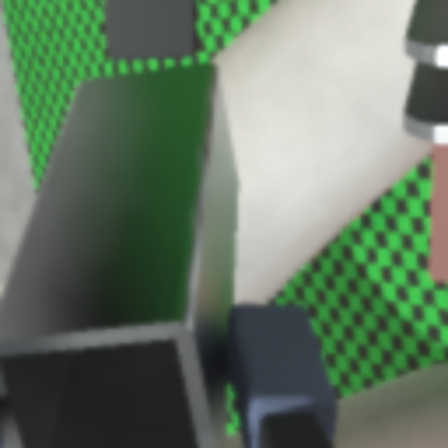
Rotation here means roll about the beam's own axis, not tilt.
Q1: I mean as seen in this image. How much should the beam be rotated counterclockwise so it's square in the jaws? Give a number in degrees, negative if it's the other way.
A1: -14
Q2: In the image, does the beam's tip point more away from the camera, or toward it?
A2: away
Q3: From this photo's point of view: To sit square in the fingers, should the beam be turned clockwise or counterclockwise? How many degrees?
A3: clockwise, 14°
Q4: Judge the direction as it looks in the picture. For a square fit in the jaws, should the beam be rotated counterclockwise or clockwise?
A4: clockwise
